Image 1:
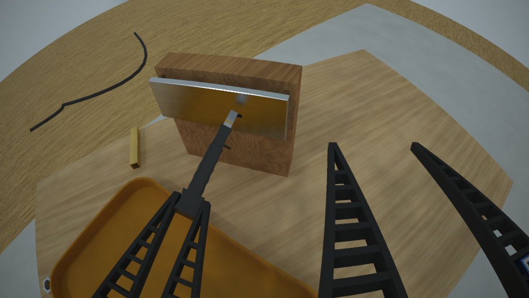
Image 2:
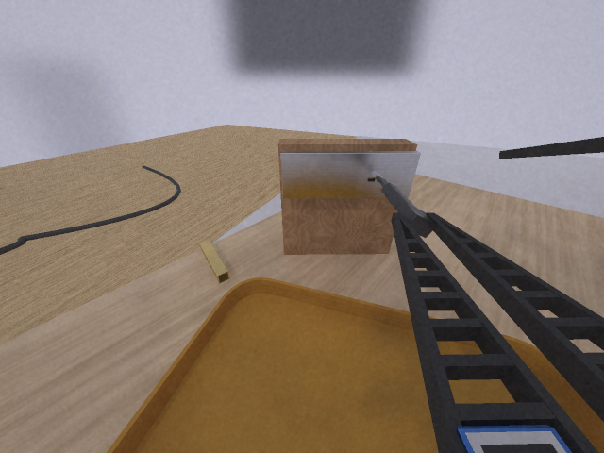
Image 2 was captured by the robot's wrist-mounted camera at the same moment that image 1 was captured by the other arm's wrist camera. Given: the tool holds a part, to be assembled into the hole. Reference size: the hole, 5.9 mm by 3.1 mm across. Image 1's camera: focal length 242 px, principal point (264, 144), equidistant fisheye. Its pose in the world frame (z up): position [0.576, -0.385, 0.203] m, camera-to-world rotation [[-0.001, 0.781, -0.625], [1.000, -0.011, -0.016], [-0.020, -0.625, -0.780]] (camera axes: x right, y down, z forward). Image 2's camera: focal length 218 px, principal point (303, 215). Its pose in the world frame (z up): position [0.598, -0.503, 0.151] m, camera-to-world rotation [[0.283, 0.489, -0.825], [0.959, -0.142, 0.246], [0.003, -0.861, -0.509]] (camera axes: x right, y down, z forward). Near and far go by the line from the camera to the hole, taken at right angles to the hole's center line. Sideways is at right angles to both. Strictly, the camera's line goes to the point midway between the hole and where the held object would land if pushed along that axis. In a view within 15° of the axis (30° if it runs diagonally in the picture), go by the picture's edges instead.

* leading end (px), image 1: (234, 112)
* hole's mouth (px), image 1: (237, 115)
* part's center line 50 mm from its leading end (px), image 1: (202, 176)
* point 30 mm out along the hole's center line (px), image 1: (221, 149)
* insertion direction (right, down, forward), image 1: [0.27, -0.75, 0.60]
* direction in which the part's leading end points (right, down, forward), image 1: [0.27, -0.75, 0.60]
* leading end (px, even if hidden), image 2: (374, 172)
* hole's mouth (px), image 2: (371, 179)
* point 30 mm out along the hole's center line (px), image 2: (384, 196)
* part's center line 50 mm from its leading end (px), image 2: (401, 203)
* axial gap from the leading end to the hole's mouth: 4.8 mm
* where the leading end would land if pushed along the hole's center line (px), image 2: (372, 170)
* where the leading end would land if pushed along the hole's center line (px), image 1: (236, 107)
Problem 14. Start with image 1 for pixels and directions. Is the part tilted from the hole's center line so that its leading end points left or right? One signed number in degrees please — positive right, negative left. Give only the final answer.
0
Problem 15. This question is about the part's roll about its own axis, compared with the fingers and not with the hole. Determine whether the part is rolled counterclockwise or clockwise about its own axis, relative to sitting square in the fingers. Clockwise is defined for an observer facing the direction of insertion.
clockwise
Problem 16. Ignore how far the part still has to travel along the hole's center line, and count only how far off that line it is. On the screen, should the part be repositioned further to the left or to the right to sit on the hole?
It should be repositioned further to the right.
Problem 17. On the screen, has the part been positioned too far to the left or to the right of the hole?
It has been positioned too far to the left.
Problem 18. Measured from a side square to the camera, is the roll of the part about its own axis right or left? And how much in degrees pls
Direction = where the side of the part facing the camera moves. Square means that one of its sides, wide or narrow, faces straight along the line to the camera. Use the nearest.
Can't tell exactly from this view: somewhere between 11° left and 37° right. I'd look again from closer, or from another side.
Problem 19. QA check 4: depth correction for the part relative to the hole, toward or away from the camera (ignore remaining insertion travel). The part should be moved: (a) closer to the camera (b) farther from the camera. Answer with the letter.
b
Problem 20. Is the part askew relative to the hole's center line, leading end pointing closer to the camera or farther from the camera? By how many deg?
0°
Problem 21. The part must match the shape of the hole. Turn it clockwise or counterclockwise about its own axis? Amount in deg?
Can't tell exactly from this view: probably between 10° counterclockwise and 45° counterclockwise. I'd look again from closer, or from another side.
